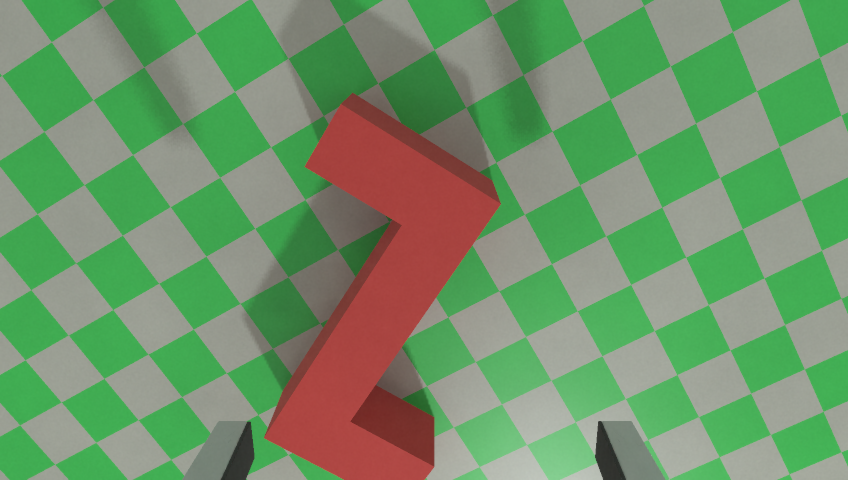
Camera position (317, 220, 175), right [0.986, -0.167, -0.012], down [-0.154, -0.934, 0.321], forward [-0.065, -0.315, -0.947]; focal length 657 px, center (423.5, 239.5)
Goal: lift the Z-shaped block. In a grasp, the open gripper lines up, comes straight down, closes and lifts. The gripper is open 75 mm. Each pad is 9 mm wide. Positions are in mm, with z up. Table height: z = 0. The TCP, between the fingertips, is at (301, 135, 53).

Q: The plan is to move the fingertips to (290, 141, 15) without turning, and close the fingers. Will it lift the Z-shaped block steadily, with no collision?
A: Yes.

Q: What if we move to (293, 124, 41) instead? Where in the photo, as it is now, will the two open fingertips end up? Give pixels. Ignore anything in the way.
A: (243, 450) and (554, 450)

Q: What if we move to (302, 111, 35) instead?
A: (295, 473) and (588, 473)

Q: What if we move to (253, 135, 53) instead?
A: (43, 468) and (378, 468)
